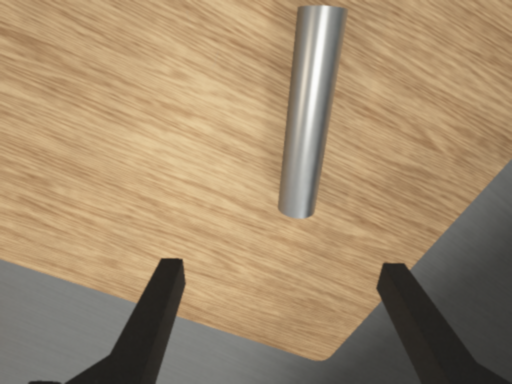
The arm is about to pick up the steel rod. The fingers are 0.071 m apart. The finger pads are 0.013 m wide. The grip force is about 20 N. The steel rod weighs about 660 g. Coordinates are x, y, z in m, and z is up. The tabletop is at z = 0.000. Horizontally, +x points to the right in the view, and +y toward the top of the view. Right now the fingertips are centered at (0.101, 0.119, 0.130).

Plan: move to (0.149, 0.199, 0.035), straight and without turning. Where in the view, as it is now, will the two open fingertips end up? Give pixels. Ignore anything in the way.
(298, 30) and (433, 33)

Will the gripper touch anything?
No

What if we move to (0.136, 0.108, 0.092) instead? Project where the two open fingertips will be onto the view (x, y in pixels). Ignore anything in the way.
(274, 237) and (418, 240)
